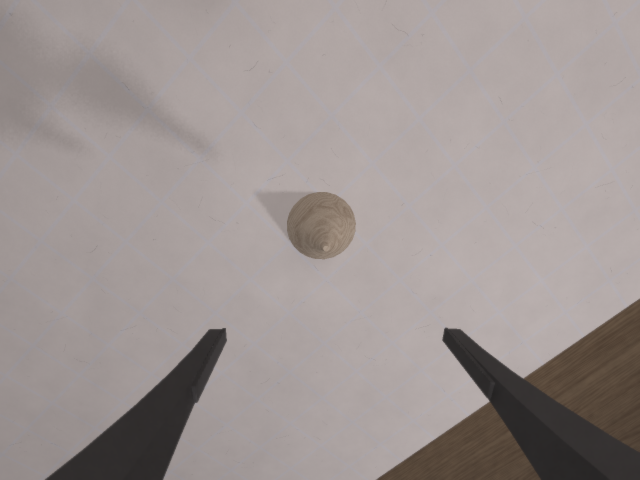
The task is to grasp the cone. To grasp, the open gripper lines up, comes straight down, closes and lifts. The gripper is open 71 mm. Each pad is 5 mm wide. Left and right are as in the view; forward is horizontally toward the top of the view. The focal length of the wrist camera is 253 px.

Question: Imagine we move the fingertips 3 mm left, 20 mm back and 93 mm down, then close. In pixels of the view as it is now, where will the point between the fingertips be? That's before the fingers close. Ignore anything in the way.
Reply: [317, 275]

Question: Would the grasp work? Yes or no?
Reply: No
